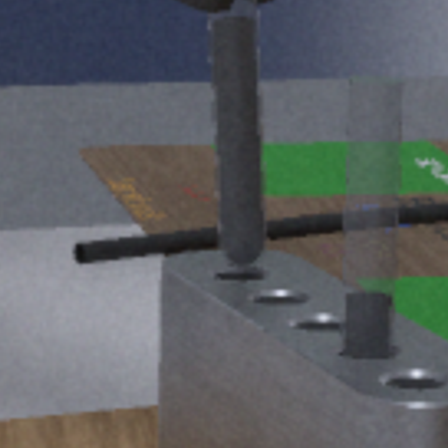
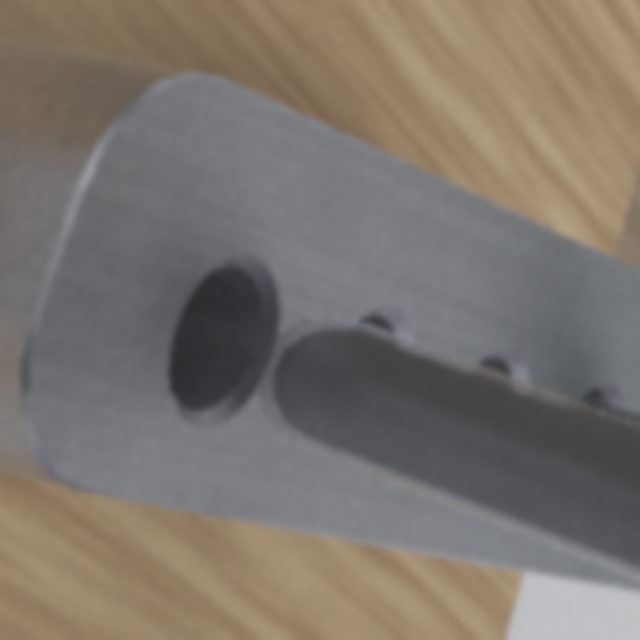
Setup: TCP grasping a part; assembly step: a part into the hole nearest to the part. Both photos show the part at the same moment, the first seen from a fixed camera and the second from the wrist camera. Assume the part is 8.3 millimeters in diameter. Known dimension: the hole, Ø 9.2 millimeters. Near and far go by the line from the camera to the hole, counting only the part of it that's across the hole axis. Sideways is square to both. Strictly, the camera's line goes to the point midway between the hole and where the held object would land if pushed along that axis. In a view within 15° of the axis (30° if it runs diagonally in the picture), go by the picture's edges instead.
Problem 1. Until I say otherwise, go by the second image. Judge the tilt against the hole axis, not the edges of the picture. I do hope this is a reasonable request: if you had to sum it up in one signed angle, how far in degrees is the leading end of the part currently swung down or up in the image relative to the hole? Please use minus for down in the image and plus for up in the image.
+6°

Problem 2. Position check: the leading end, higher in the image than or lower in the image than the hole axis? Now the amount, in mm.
Lower, 0.6 mm

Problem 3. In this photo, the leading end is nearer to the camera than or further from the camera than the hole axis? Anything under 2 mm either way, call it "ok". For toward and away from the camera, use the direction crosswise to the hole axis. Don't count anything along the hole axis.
Further

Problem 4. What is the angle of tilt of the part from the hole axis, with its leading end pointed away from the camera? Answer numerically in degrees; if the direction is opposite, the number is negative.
-4
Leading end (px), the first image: [244, 268]
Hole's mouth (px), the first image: [239, 273]
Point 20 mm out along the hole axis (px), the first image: [242, 159]
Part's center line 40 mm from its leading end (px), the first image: [234, 42]
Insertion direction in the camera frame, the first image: [-0.05, 0.98, 0.19]
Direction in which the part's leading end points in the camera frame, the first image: [0.01, 0.95, 0.30]
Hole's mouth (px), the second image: [225, 341]
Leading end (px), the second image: [273, 362]
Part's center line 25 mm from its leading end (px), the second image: [610, 490]
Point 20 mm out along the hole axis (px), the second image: [494, 406]
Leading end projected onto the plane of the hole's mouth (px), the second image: [252, 356]
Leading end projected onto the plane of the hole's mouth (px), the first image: [244, 278]
